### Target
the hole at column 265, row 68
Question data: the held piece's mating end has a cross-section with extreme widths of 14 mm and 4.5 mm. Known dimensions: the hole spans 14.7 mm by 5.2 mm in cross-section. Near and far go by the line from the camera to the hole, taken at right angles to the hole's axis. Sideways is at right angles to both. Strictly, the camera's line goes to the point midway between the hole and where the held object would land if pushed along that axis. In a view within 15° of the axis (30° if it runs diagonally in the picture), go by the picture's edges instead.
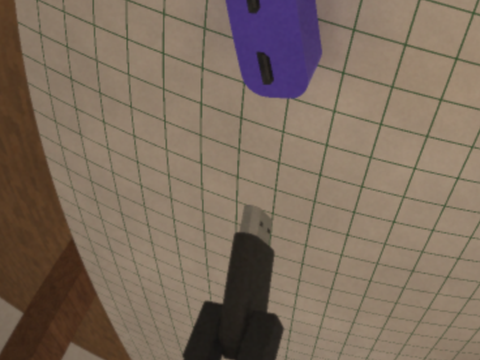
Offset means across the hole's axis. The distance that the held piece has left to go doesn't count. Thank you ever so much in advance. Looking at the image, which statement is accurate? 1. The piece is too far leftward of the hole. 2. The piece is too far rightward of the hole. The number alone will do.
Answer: 2
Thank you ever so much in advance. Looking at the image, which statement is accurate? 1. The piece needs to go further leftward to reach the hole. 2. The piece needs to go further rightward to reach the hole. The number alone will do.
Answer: 1
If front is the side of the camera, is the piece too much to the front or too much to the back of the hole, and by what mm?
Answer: Too much to the back, 2.5 mm.
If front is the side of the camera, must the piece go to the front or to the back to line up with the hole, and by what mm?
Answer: To the front, 2.5 mm.
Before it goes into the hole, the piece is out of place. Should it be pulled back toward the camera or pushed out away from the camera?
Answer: Pulled back
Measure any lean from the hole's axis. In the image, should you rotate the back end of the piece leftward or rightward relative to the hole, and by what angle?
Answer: Leftward, 12°
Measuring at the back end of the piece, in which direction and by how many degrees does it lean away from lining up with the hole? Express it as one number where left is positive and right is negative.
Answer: -12°
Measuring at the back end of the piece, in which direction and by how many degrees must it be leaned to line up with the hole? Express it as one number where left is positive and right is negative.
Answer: +12°
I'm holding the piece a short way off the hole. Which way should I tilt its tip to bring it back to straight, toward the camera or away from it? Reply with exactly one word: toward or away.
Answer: away
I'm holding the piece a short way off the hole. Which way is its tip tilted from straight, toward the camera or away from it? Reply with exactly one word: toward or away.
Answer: toward
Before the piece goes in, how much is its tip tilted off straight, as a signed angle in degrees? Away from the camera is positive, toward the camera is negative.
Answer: -18°
